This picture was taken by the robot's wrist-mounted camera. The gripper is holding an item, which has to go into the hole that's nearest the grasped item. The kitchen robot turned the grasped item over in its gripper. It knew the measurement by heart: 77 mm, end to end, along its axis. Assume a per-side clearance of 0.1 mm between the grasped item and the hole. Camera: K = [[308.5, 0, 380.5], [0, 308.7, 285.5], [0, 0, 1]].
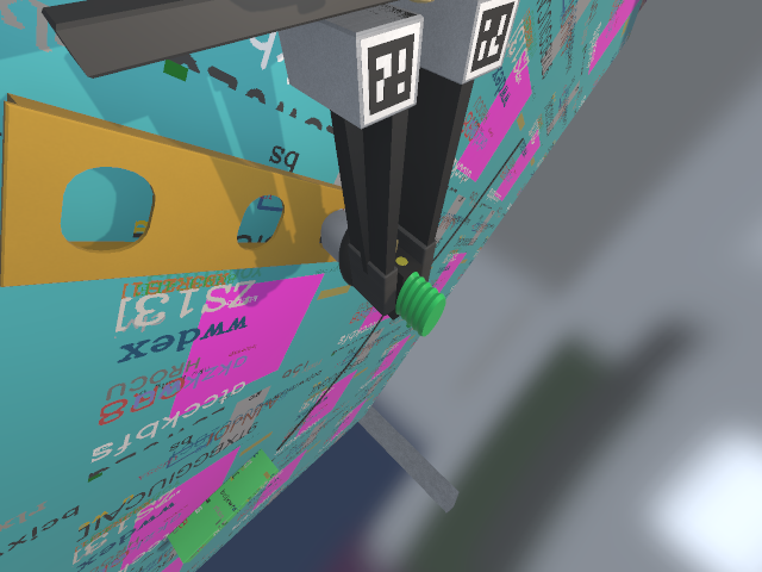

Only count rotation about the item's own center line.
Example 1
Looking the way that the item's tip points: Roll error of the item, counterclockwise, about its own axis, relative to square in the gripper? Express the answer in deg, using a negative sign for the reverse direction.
-8
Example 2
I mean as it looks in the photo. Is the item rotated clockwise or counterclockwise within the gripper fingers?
clockwise
